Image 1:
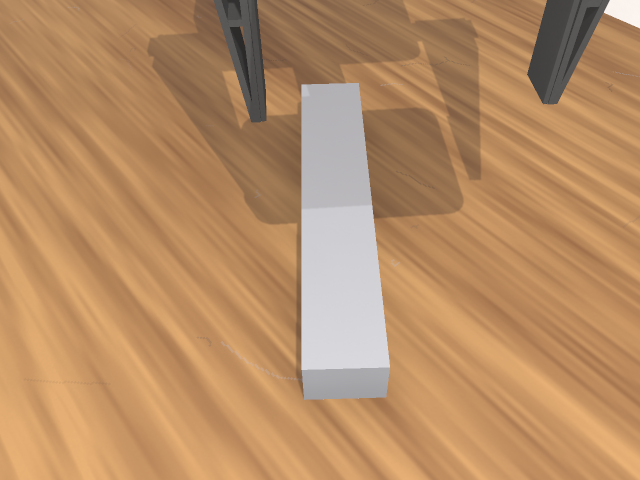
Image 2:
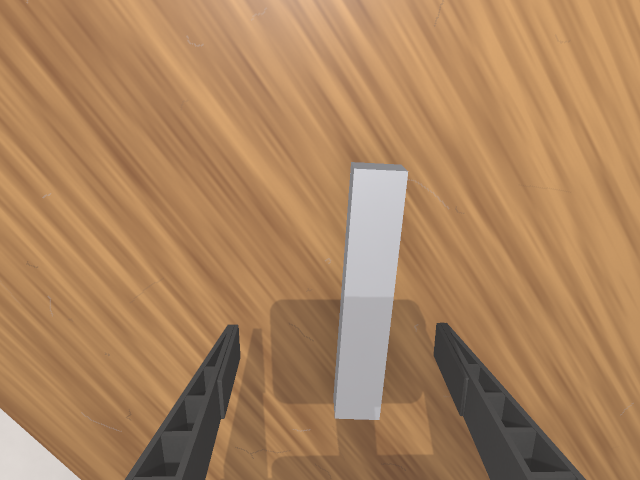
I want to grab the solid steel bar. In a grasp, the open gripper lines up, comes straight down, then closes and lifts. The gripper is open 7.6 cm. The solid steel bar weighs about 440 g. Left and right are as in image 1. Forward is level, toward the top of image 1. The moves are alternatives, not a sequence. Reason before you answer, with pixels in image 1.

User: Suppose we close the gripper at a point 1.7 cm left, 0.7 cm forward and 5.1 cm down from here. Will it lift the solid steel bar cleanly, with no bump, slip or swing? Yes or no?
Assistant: Open fingertips: (230, 215) and (445, 200)
Their height above the table: 1.2 cm
Way in: clear.
The fingers overlap it by 0.5 cm from their tips.
Width at the pads: 2.4 cm
Once gripped, the pads press on it head-on.
Weight: about 440 g
Center of mass: (336, 213), 0.1 cm horizontally from the middle of where it's gripped
The pads can hold that.
Answer: Yes

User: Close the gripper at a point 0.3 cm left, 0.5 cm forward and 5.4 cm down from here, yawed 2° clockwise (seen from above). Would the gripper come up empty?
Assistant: Open fingertips: (272, 223) and (487, 213)
Their height above the table: 0.9 cm
Way in: clear.
The fingers overlap it by 0.8 cm from their tips.
Width at the pads: 2.4 cm
Once gripped, the pads press on it head-on.
Weight: about 440 g
Center of mass: (336, 213), 0.4 cm horizontally from the middle of where it's gripped
The pads can hold that.
Answer: No

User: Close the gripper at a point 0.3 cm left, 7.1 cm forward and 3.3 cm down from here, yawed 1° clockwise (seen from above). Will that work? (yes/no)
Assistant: Open fingertips: (276, 66) and (465, 56)
Their height above the table: 3.0 cm
Way in: clear.
Between the pads: nothing. They close 1.3 cm short of it.
Answer: no

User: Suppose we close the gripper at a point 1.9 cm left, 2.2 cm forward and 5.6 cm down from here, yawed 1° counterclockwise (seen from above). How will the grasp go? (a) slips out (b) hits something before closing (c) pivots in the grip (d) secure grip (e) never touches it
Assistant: Open fingertips: (230, 197) and (432, 180)
Their height above the table: 0.8 cm
Way in: clear.
The fingers overlap it by 0.9 cm from their tips.
Width at the pads: 2.4 cm
Once gripped, the pads press on it head-on.
Weight: about 440 g
Center of mass: (336, 213), 1.4 cm horizontally from the middle of where it's gripped
The pads can hold that.
Answer: d
